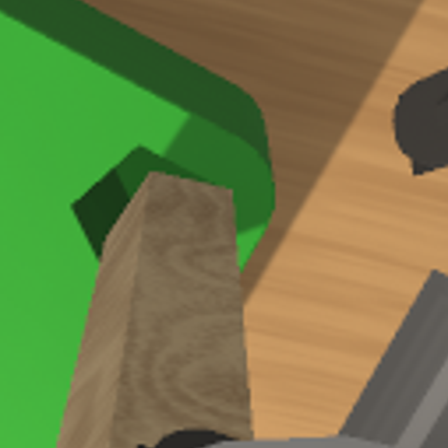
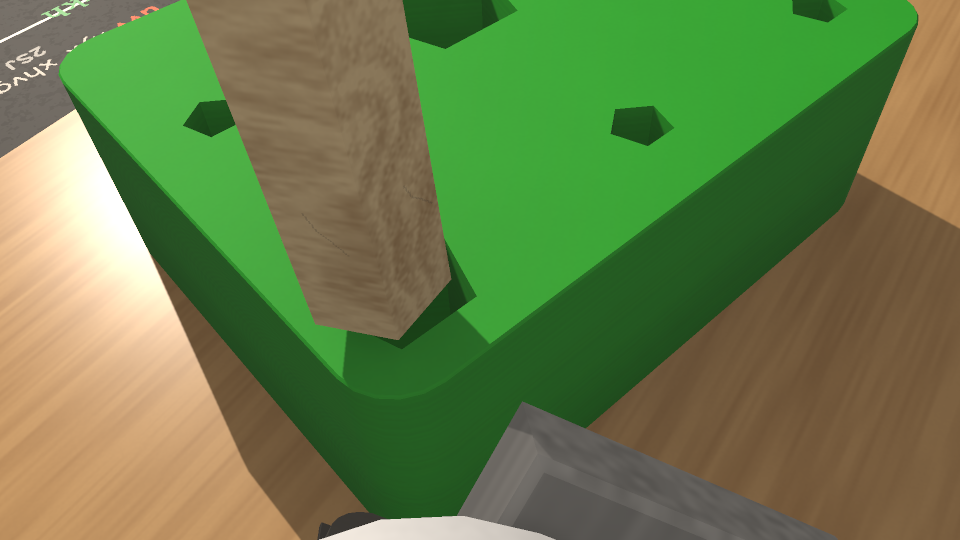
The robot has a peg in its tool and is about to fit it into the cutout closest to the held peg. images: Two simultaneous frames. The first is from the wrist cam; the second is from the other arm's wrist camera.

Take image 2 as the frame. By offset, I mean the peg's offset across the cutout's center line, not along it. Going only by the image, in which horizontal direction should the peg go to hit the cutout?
Rightward
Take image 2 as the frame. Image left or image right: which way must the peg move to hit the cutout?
Image right
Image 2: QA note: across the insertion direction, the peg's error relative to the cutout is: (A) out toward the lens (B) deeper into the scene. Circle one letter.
A
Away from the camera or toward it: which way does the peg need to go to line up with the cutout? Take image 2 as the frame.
away
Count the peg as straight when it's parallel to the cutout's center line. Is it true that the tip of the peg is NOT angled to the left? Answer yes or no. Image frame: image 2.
yes
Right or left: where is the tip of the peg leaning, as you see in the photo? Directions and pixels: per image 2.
right
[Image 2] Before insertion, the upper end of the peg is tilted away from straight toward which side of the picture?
Left
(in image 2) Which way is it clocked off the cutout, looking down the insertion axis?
Counterclockwise
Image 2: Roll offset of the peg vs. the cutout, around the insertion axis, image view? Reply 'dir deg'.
ccw 14
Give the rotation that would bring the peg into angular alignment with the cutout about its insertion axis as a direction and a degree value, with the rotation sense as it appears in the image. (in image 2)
clockwise 14 deg
